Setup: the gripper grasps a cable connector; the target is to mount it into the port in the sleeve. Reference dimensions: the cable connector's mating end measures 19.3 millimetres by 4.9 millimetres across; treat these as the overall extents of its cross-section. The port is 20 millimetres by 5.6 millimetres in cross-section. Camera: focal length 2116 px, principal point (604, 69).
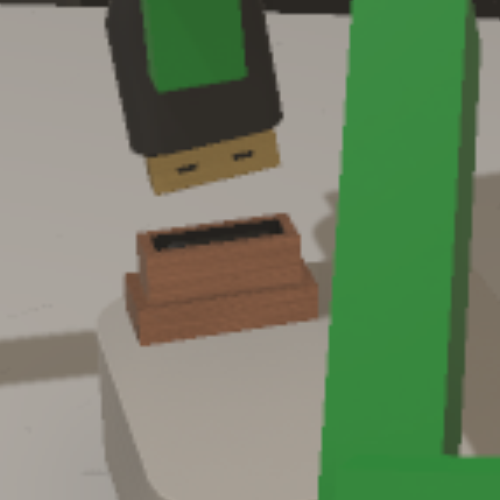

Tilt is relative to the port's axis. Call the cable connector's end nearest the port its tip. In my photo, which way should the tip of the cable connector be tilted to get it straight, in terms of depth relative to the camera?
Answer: Away from the camera
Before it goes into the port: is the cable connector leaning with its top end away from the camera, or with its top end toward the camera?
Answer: away
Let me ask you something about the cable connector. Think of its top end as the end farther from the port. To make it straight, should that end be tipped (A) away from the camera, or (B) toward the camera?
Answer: B
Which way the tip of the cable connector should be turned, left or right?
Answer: It should be turned to the left.
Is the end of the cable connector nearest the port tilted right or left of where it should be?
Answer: right
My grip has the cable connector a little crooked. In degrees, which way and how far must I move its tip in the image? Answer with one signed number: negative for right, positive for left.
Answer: 8°
